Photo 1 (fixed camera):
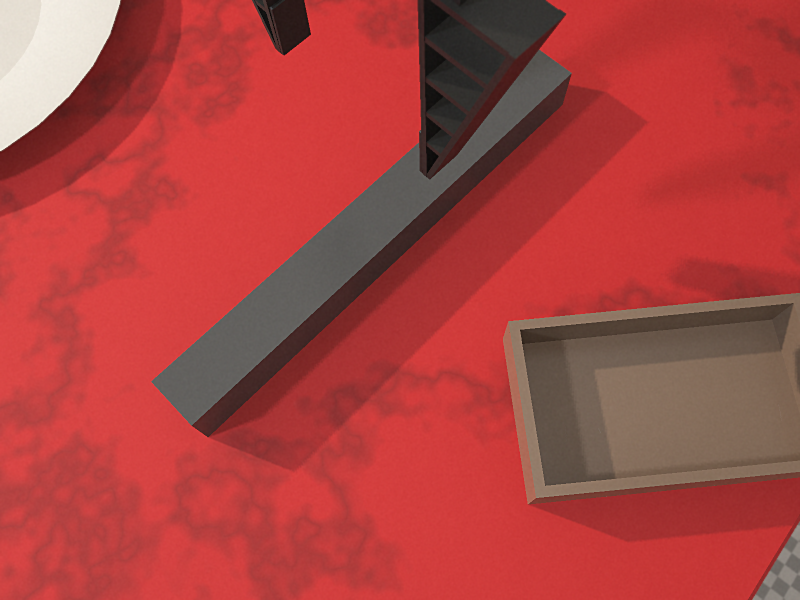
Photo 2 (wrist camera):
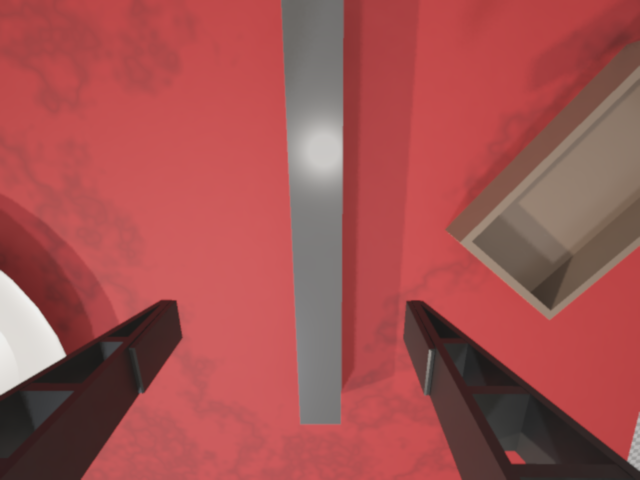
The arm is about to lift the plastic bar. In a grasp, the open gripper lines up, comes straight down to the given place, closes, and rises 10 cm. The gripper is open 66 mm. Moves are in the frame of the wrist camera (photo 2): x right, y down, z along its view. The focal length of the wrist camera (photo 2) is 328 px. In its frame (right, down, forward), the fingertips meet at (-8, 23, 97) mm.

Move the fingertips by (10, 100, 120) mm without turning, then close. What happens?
The fingers miss it, and close on air.

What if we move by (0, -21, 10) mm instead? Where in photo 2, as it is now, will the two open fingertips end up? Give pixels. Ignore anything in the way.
(192, 247) and (396, 247)

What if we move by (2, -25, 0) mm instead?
(187, 232) and (411, 232)

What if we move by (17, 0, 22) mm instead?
(252, 304) and (436, 305)
